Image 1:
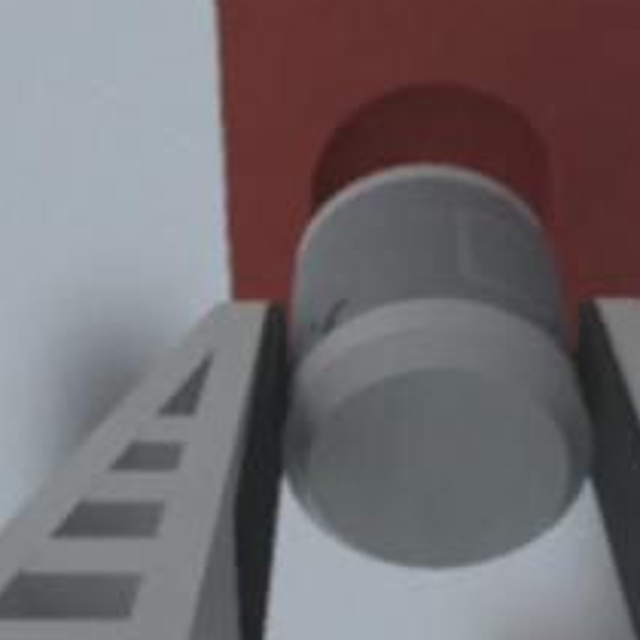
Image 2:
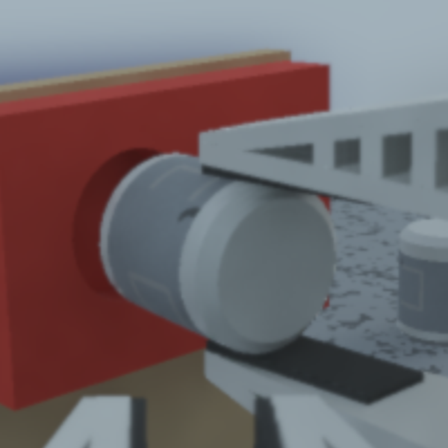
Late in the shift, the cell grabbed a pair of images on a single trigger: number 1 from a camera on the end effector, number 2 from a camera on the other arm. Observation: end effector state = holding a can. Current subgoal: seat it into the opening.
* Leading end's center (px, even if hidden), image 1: (423, 265)
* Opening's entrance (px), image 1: (434, 201)
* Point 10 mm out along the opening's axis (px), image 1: (439, 244)
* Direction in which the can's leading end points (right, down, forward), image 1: [0.02, -0.46, 0.89]
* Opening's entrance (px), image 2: (135, 226)
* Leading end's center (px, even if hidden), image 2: (161, 229)
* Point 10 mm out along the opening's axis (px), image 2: (178, 237)
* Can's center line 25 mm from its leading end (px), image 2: (267, 267)
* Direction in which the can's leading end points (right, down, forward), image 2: [-0.51, -0.20, 0.84]
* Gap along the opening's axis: 9.0 mm
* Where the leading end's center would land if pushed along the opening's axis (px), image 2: (122, 219)
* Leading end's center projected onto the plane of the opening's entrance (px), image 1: (419, 225)

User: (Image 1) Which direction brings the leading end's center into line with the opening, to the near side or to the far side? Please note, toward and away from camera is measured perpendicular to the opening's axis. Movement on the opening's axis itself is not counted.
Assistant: Near side

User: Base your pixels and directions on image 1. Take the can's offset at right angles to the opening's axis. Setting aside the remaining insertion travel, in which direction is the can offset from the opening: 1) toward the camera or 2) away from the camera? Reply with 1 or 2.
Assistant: 2

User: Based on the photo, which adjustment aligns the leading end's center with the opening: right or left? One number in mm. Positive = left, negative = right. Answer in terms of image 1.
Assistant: -1.7

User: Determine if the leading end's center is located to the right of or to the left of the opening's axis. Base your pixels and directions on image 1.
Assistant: Left

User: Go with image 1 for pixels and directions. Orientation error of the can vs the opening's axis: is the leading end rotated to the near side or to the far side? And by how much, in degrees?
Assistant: Near side, 8°

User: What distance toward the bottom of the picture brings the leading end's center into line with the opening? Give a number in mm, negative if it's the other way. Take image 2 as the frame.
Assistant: 0.4

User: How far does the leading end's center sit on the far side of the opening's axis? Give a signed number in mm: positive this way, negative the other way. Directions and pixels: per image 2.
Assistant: -2.8

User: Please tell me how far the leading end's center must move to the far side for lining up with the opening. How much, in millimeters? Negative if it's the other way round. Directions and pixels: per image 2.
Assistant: 2.8
